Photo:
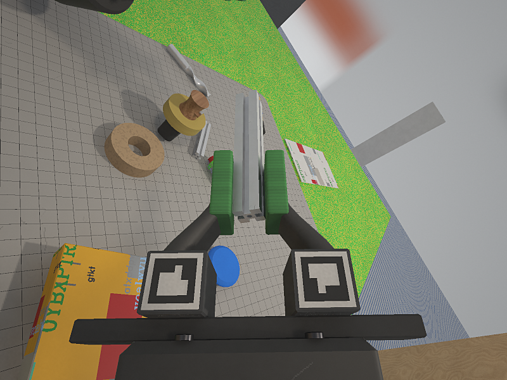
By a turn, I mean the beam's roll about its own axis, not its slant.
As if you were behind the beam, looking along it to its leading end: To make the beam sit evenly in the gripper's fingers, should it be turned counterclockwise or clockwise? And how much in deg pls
15.9 degrees clockwise
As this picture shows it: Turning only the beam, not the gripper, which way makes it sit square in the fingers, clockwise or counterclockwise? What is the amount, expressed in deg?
15.9 degrees clockwise
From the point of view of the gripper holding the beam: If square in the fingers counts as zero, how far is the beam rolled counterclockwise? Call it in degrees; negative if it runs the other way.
15.9
